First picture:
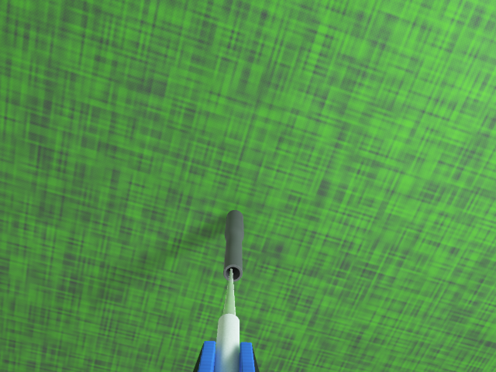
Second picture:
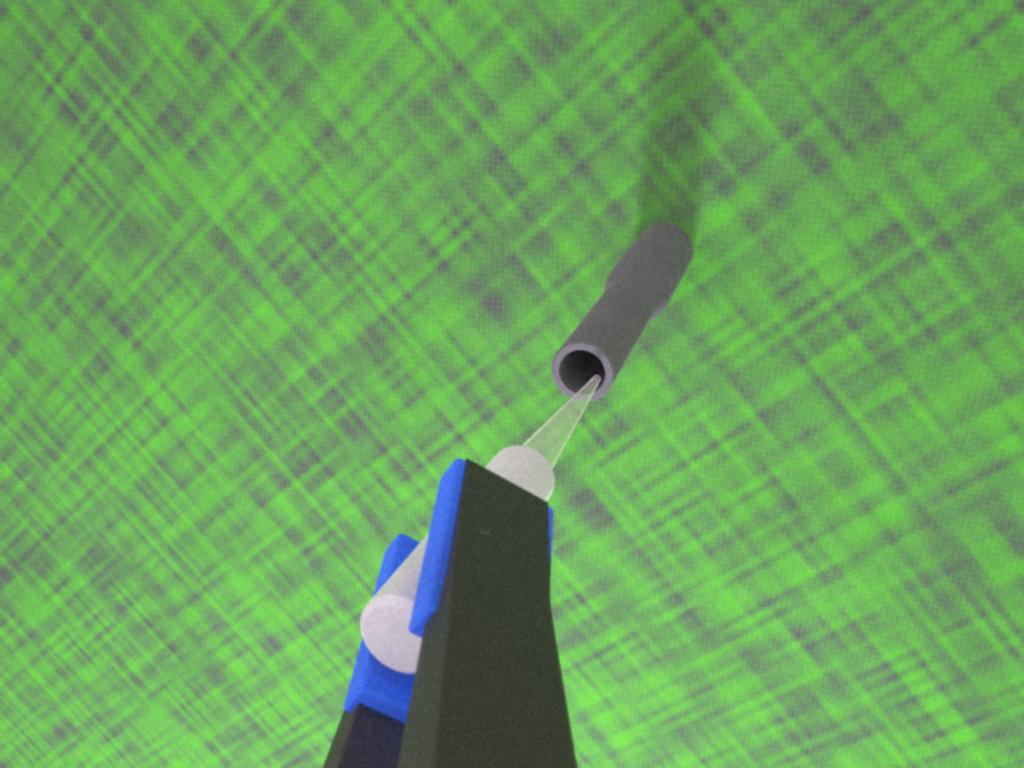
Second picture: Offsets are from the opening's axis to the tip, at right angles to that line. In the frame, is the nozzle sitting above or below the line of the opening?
Below

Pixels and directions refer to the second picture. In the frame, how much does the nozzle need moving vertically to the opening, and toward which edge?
0.9 mm, toward the top edge

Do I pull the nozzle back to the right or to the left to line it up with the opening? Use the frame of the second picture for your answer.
left

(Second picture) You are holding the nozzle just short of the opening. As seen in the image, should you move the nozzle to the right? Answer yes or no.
No

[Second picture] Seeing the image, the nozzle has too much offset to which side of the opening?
The right

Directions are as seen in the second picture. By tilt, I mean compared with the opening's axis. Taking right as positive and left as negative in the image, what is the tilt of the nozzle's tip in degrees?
2°

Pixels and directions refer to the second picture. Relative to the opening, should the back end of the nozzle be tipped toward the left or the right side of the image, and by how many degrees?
Toward the right side, 2 degrees

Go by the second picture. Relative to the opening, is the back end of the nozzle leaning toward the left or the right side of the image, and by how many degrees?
Toward the left side, 2 degrees
